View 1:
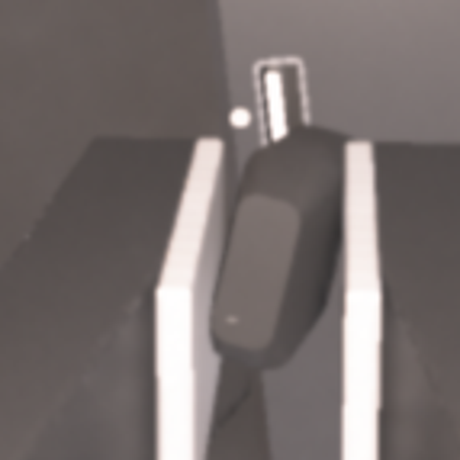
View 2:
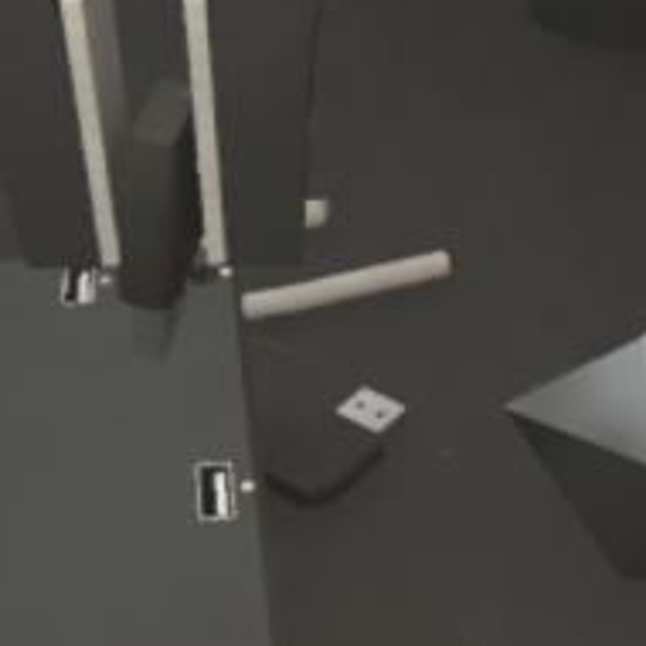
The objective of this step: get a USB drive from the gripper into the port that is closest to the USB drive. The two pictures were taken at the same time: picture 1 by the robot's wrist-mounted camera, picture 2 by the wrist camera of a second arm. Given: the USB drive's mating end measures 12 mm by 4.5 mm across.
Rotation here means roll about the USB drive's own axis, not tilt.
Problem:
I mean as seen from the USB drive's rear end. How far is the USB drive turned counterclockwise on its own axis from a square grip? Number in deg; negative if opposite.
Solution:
-13
